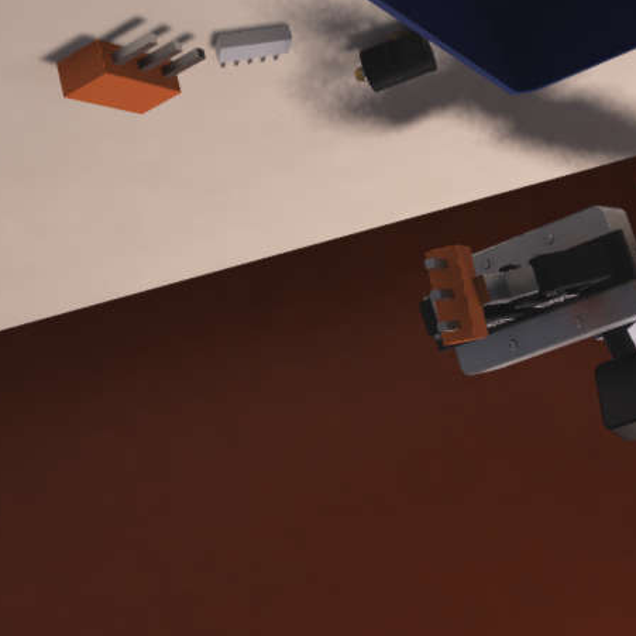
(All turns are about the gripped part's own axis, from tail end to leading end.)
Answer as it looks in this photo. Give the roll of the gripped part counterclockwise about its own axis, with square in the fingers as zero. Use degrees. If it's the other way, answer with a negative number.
-7
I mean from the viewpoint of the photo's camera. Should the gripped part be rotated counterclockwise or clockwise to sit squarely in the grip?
Counterclockwise
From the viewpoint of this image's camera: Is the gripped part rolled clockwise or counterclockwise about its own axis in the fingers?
Clockwise
